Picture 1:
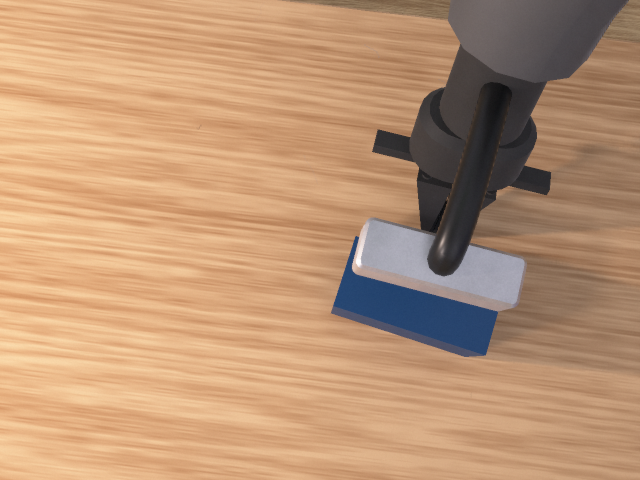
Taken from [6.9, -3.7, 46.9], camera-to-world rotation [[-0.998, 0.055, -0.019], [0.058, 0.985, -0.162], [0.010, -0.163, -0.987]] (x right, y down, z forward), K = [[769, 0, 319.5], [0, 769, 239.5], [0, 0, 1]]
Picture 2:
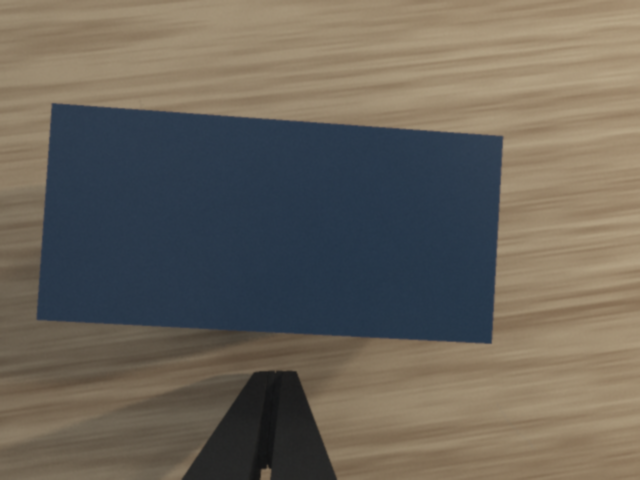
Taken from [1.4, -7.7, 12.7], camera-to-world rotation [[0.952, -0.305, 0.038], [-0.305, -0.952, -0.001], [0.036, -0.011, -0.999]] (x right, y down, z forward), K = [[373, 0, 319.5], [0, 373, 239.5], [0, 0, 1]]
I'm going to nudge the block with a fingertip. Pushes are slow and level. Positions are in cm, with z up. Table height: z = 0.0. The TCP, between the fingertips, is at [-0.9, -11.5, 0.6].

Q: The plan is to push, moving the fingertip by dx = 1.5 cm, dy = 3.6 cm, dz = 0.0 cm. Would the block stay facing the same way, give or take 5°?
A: Yes.
